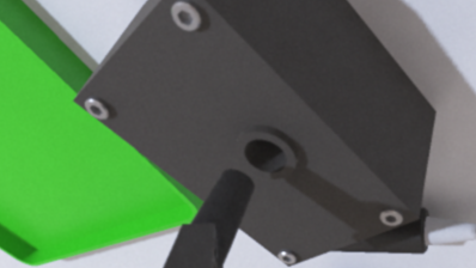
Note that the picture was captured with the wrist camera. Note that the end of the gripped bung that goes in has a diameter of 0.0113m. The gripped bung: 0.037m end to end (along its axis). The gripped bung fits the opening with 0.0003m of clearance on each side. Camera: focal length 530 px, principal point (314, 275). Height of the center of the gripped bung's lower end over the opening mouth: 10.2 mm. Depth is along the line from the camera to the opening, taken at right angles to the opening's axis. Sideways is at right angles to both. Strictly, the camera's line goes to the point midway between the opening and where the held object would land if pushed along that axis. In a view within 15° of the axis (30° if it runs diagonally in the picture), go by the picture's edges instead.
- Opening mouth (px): (265, 156)
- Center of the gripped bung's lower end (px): (237, 182)
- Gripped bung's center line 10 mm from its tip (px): (223, 211)
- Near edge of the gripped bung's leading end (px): (241, 171)
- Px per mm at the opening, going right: 3.8
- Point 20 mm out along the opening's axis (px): (242, 213)
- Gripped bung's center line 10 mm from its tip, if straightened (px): (225, 211)
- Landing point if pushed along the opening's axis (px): (249, 154)
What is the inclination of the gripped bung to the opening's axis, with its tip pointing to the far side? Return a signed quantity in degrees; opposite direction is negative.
-2
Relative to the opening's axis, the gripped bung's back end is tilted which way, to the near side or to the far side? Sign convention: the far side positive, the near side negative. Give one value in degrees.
2
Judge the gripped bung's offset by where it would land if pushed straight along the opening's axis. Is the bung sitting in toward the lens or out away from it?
out
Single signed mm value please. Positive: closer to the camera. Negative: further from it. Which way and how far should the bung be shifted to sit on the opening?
1.8
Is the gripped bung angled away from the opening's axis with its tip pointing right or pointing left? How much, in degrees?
Right, 3°
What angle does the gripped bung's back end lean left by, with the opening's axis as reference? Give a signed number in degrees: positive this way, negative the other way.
3
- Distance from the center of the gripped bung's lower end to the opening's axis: 4.4 mm
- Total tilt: 4°
